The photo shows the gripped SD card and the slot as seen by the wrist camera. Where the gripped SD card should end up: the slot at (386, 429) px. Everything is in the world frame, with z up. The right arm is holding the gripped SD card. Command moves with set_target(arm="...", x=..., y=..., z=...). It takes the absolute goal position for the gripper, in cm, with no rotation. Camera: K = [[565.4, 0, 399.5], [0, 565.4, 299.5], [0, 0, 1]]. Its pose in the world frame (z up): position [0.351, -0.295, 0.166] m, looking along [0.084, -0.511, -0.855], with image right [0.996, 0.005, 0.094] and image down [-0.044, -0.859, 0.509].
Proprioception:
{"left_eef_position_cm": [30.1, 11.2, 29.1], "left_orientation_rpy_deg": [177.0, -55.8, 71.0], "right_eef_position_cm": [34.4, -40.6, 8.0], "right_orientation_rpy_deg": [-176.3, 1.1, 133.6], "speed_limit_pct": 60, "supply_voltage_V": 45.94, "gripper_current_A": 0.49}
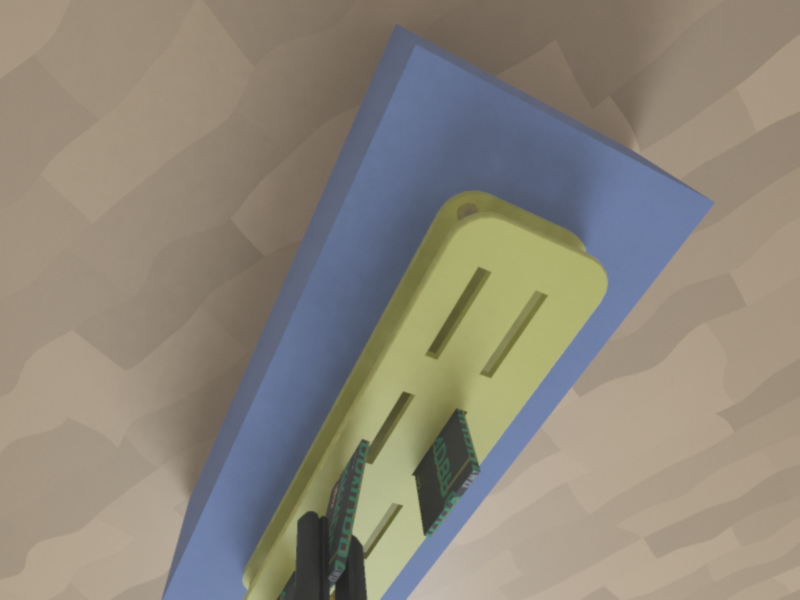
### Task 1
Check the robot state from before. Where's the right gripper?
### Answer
[34.4, -40.6, 8.0]
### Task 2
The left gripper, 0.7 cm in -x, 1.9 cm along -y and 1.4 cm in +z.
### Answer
set_target(arm="left", x=29.4, y=9.3, z=30.5)
